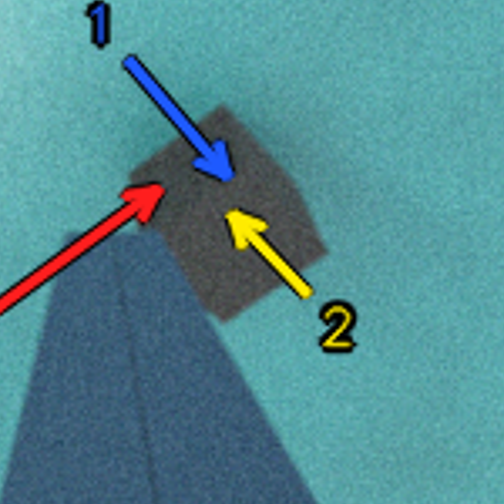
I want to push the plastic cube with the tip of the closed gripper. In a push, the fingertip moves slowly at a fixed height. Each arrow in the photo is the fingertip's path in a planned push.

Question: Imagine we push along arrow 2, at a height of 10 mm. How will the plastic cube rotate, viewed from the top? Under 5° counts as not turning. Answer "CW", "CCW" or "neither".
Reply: neither
